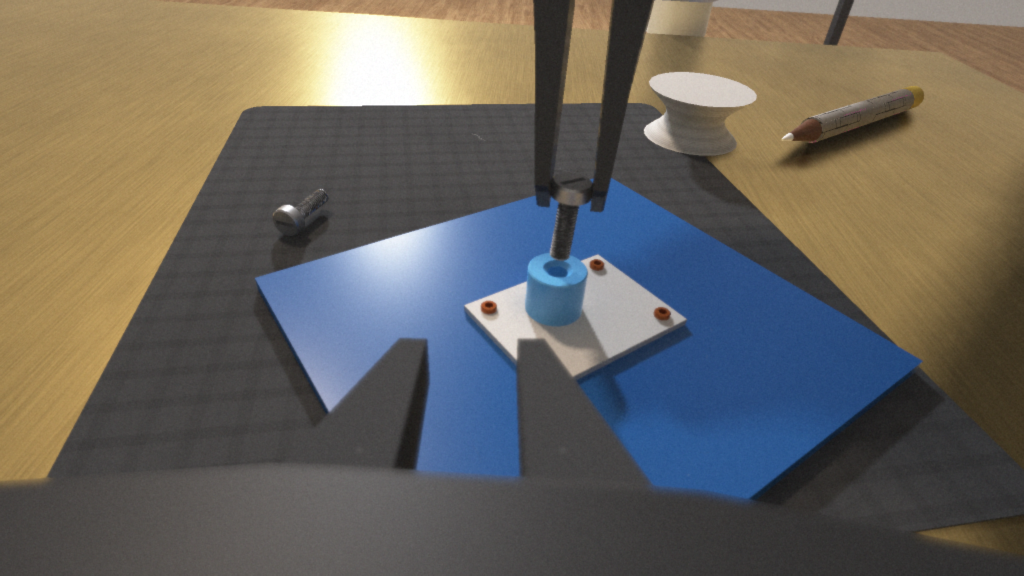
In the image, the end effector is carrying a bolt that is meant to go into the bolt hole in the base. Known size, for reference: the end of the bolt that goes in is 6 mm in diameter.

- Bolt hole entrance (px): (558, 268)
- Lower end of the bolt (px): (559, 255)
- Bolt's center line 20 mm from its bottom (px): (570, 194)
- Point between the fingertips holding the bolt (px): (570, 202)
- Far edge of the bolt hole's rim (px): (558, 262)
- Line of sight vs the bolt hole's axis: 55°
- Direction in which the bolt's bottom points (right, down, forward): [-0.10, 0.79, 0.61]
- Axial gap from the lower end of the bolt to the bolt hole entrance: 4.6 mm
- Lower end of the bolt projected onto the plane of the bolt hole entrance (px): (557, 268)
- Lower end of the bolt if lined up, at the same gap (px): (559, 255)
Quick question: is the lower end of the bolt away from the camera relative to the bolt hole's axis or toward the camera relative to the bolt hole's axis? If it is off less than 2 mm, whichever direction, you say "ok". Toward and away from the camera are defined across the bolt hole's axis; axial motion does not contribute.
ok
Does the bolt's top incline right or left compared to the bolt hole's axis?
Right
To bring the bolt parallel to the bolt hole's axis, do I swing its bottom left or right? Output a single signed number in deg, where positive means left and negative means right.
-3
